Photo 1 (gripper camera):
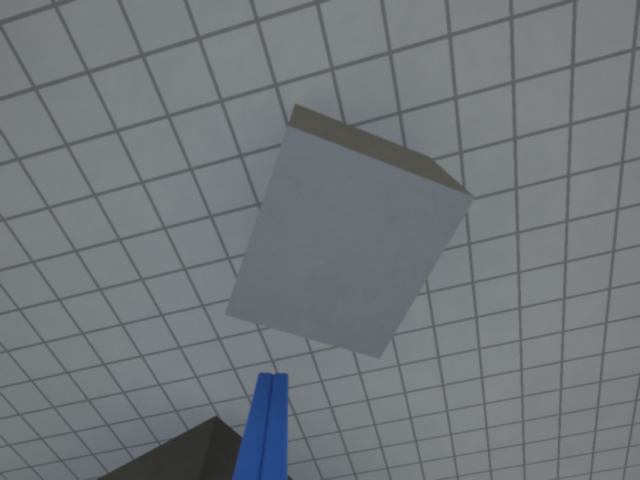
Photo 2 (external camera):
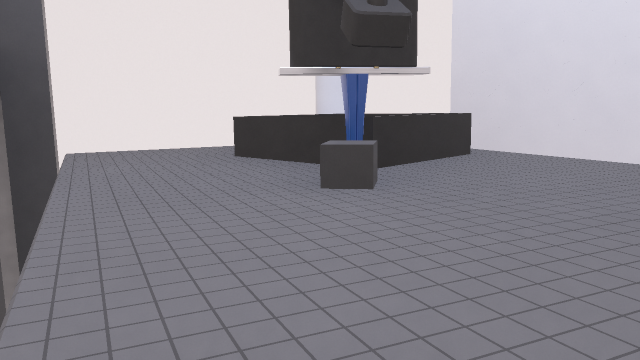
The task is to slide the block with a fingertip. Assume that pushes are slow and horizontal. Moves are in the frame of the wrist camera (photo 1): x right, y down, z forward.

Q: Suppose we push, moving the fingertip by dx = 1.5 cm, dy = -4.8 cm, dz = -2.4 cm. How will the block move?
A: It slides along with almost no turn.
